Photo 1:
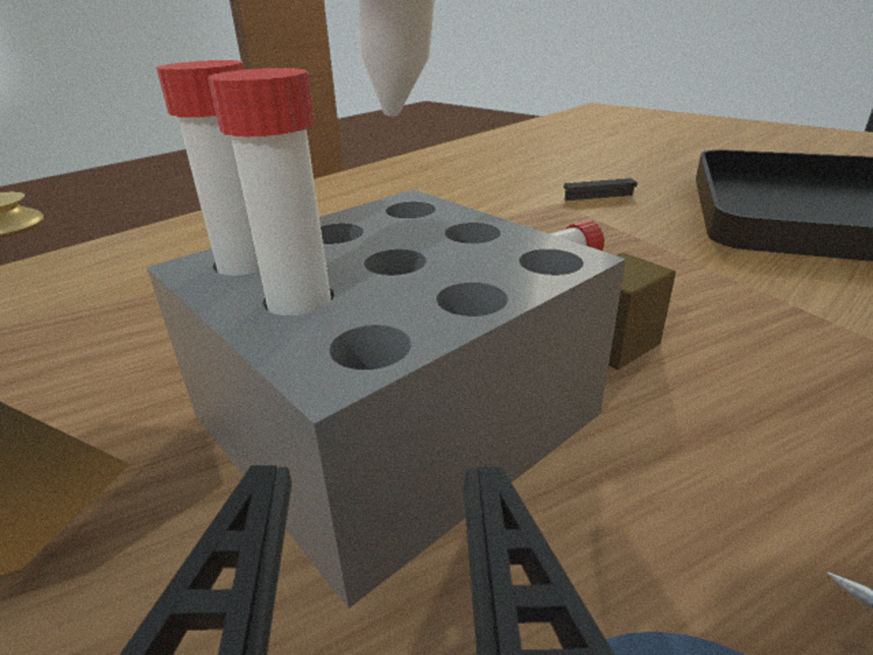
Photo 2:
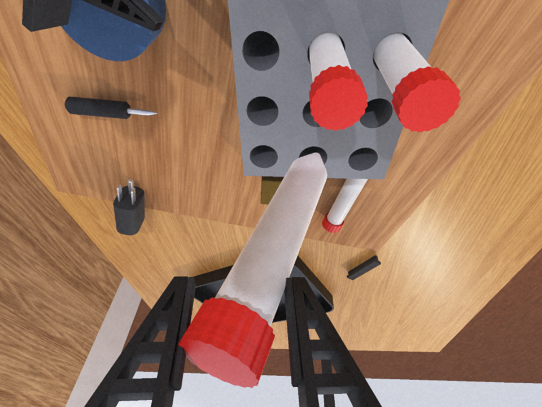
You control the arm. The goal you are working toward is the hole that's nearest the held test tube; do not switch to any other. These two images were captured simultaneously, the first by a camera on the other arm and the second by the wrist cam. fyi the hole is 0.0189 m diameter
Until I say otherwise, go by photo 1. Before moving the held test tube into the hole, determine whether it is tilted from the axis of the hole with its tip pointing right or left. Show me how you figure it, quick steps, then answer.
Tip at (391, 112)
20 mm back along its center line: (395, 29)
If it were straight, that would be at (385, 23)
The difference has a component of 9.1 px right
At about 4.29 px/mm, that's 9.1 / 4.29 = 2.1 mm
Its tail end leans asin(2.1 / 20) = 6° that way, so its tip points left
Answer: left
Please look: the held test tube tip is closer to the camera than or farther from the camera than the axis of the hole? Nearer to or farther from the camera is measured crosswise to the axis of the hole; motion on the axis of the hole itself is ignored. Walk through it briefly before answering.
Photo 1: tip at (391, 112), hole at (395, 261)
Photo 2: tip at (316, 156), hole at (318, 112)
Let g be the gap along the axis, d the offset away from photo 1's camera, and s the offset to the right in photo 1
s ≈ 1.9 mm
In photo 1 it looks 37.9 mm out along the axis: 0.91 g + 0.41 d = 37.9
In photo 2 it looks -3.9 mm across the axis (right is positive): 0.64 d - 0.76 s = -3.9
Solving: g = 43.4 mm, d = -3.8 mm
Answer: closer
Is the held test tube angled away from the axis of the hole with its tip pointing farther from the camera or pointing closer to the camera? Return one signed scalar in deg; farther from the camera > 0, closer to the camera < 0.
17
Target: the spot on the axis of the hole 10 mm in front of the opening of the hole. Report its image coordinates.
(392, 230)
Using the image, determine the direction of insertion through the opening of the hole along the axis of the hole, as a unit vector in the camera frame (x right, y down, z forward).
[0.03, 0.85, 0.52]
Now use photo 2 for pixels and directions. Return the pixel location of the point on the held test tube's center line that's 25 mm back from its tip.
(302, 185)
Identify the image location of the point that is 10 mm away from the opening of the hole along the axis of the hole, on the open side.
(319, 121)
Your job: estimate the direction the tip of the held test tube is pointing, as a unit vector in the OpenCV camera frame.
[0.35, -0.61, 0.71]
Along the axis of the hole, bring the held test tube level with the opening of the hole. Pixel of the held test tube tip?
(311, 111)
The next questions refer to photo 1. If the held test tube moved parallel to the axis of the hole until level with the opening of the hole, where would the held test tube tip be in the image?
(401, 266)
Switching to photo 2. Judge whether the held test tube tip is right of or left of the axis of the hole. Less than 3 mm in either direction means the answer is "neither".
left
